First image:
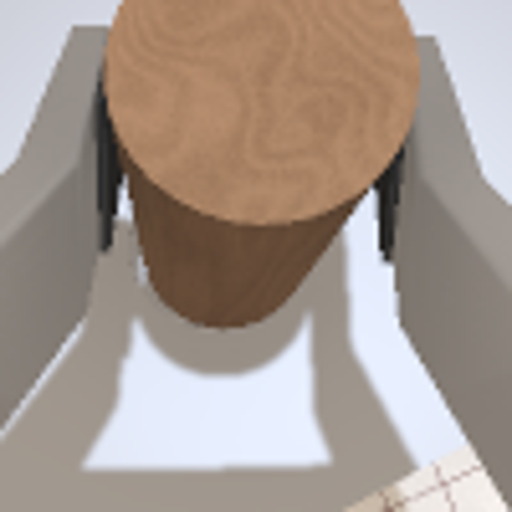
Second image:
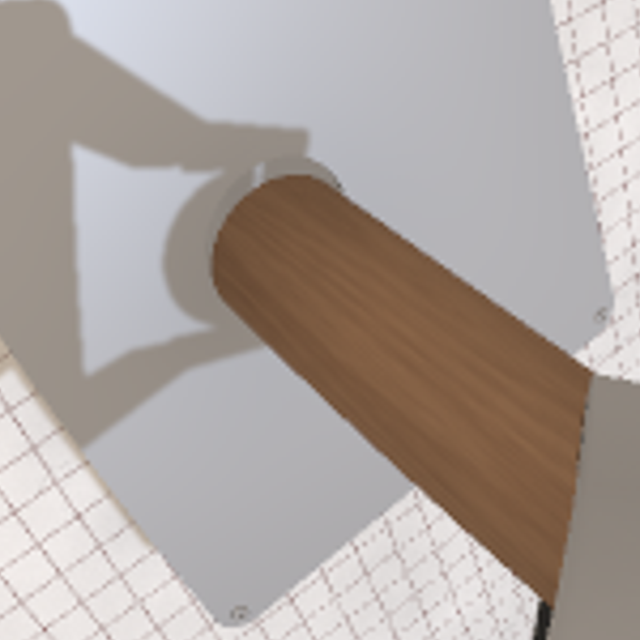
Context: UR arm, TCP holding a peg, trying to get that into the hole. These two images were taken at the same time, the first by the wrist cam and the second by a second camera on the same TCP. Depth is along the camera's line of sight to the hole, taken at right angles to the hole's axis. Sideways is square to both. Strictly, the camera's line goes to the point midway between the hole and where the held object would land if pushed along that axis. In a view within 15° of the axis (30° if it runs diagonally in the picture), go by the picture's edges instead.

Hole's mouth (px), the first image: (215, 246)
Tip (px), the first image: (225, 247)
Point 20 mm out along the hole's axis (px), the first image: (213, 228)
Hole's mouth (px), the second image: (278, 234)
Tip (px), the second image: (281, 248)
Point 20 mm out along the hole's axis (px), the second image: (336, 277)
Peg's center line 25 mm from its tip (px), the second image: (355, 310)
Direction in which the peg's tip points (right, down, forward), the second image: [-0.67, -0.44, 0.60]
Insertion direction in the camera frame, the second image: [-0.68, -0.41, 0.61]
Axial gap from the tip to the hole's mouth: 2 mm
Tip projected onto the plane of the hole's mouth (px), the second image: (275, 243)
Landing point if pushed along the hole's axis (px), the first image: (225, 249)
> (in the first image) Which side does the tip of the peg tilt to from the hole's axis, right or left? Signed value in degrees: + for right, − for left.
-2
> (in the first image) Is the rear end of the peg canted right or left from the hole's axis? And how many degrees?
2 degrees right
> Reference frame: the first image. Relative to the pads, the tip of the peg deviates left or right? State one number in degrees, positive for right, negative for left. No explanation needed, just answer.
-2
